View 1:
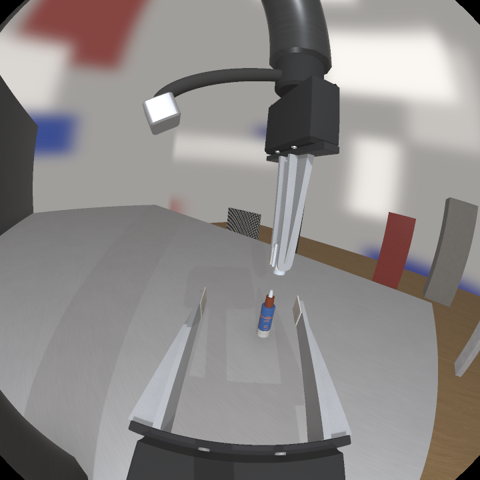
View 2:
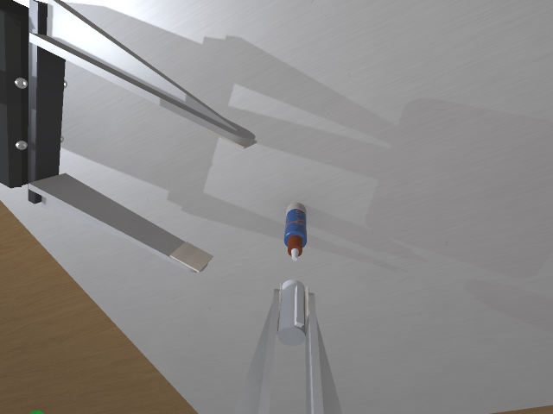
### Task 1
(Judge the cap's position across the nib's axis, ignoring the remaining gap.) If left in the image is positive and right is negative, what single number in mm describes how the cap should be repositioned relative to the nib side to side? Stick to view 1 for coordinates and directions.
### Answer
+4.2 mm
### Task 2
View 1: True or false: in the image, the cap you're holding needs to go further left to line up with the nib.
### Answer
True
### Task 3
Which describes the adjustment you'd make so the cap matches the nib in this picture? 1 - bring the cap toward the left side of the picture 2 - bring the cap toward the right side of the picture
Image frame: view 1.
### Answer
1
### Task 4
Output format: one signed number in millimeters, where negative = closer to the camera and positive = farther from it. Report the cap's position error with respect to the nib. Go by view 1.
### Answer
2.3
